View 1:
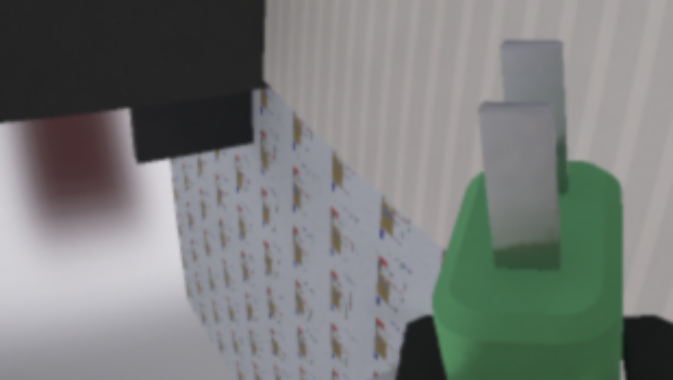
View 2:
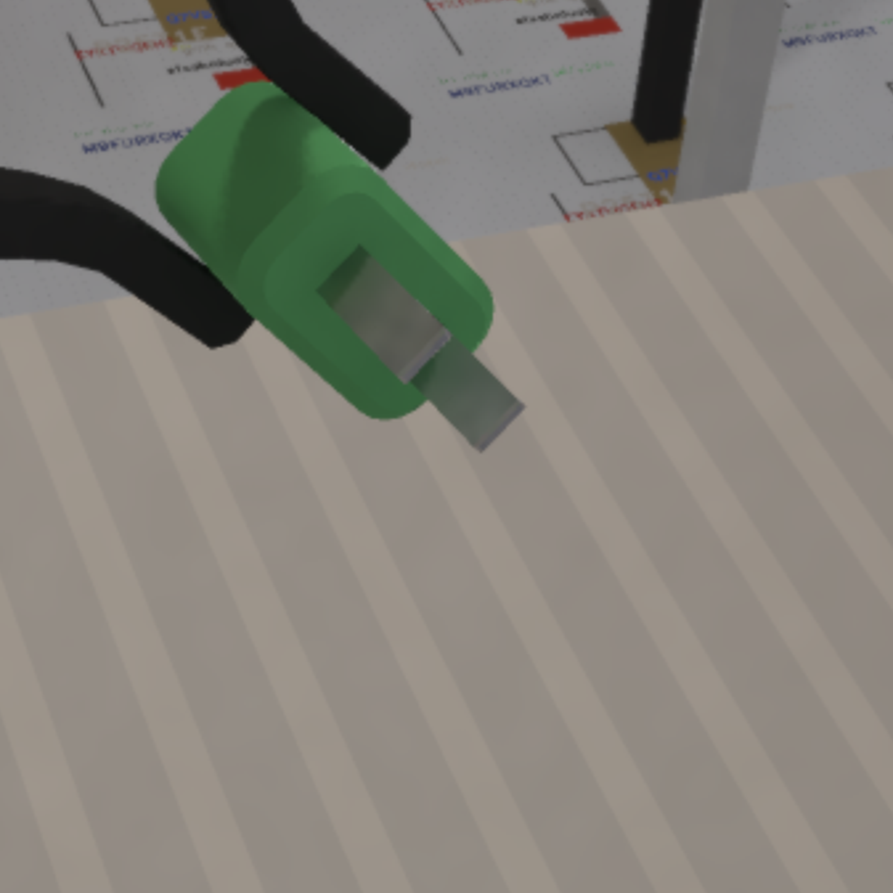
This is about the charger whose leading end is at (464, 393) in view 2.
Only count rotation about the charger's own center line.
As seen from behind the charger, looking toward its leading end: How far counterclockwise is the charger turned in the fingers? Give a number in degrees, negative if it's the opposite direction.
5
